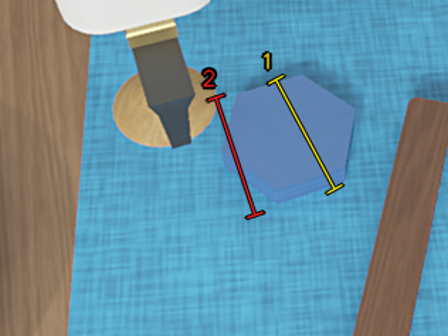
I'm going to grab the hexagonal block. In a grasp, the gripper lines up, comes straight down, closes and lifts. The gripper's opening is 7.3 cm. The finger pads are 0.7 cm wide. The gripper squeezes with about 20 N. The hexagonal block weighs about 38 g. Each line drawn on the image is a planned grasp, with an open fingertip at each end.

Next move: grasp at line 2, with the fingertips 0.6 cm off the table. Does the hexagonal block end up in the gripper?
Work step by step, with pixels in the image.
Open fingertips: (215, 97) and (255, 215)
Way in: clear.
The fingers overlap it by 0.7 cm from their tips.
They meet a corner or a slope.
That's too steep for friction to hold.
Answer: No.
